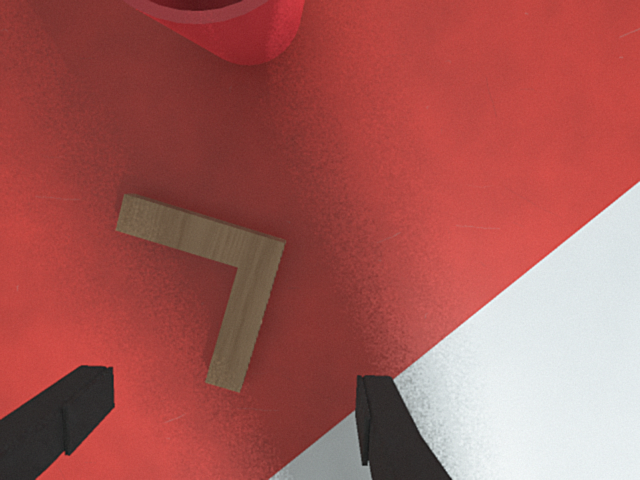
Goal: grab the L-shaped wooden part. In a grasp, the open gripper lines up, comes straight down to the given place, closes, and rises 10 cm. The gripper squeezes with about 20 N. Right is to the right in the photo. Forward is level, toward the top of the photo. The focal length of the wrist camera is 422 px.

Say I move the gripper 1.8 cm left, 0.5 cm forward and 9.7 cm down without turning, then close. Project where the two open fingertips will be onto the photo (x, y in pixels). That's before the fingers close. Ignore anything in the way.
[171, 285] and [305, 290]

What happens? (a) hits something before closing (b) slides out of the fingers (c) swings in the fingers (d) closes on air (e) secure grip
e
